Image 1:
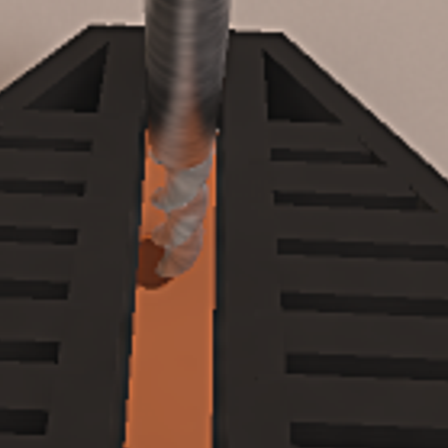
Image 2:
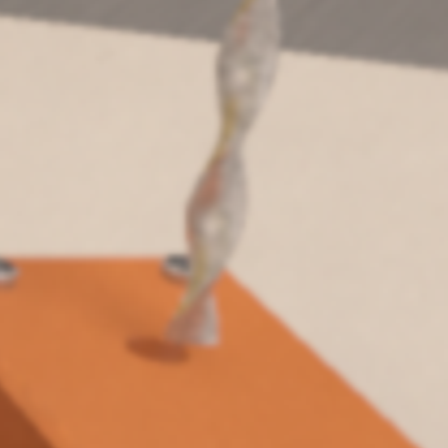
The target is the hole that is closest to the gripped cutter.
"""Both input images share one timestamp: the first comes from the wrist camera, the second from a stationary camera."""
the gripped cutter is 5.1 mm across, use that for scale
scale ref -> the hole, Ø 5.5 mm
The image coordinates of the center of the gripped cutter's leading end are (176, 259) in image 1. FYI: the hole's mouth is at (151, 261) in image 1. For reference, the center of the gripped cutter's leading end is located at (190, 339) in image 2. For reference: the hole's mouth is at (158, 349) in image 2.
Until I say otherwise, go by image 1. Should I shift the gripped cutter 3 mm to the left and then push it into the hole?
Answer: Not yet. Swing the gripped cutter's rear end 5 deg toward the bottom of the picture, pivoting on its leading end. Then make that move, and guide it straight in.
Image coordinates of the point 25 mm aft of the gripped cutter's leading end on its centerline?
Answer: (179, 190)
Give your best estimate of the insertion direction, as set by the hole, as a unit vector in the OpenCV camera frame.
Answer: [-0.05, 0.32, 0.95]
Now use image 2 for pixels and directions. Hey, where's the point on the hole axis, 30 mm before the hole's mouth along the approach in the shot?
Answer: (226, 13)
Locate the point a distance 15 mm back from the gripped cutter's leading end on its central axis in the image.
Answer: (224, 169)
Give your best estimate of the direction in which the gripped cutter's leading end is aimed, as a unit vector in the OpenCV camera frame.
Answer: [-0.15, 0.93, 0.35]
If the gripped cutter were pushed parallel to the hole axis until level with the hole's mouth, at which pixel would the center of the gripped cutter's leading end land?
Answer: (186, 358)
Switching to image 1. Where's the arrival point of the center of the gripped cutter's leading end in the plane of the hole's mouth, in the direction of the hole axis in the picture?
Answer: (175, 261)
